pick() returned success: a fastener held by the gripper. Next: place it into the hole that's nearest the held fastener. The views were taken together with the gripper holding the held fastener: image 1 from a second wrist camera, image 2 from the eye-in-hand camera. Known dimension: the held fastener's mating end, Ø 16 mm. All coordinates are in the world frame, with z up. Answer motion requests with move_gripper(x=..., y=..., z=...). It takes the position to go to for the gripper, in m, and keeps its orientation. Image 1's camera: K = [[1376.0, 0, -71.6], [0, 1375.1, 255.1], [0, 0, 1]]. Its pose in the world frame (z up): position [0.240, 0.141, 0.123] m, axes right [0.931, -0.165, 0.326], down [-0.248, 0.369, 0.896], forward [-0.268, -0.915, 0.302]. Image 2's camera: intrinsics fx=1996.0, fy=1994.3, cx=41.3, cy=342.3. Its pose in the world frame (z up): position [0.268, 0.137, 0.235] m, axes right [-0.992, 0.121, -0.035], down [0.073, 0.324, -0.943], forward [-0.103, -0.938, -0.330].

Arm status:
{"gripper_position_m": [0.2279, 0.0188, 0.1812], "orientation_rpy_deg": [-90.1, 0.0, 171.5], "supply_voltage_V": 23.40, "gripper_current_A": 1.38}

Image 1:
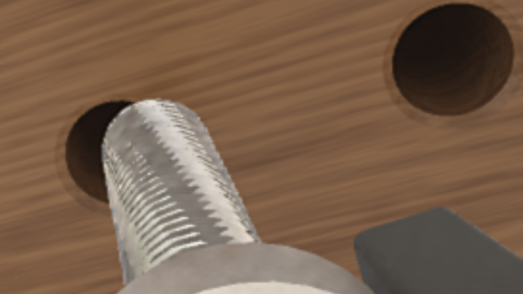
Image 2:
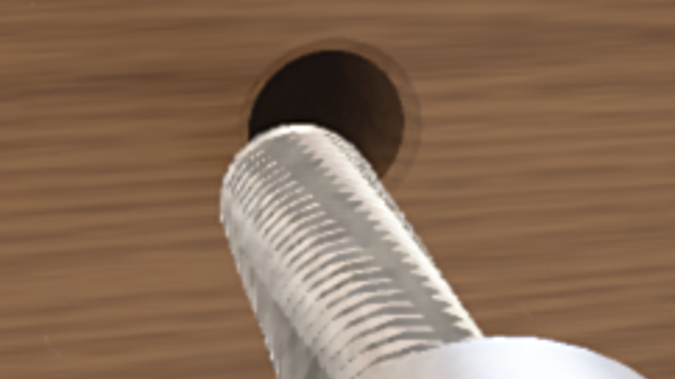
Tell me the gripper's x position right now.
0.2279 m
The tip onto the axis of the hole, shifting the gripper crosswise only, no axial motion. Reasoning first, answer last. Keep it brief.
Now at [0.2279, 0.0188, 0.1812]
Move by [-0.0069, 0.0000, 0.0034]
x: 0.2279 - 0.0069 = 0.2210
y: 0.0188 + 0.0000 = 0.0188
z: 0.1812 + 0.0034 = 0.1846
Answer: move_gripper(x=0.2210, y=0.0188, z=0.1846)
